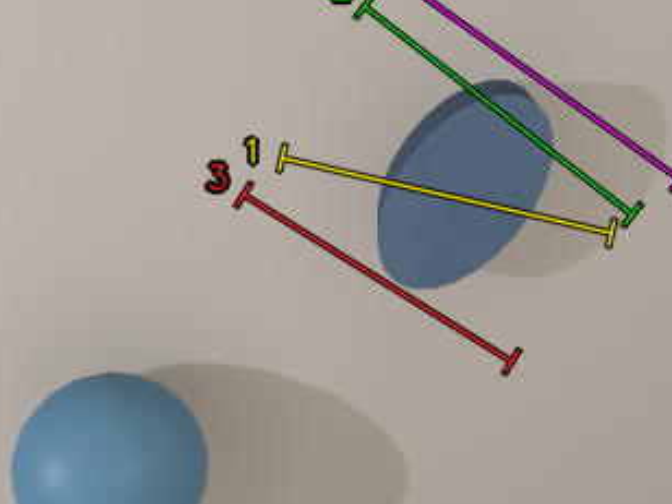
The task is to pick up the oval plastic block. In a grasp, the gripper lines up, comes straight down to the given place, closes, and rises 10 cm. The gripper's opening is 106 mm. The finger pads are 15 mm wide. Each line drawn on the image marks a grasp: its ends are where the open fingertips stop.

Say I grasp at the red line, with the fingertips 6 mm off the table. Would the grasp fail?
Yes.
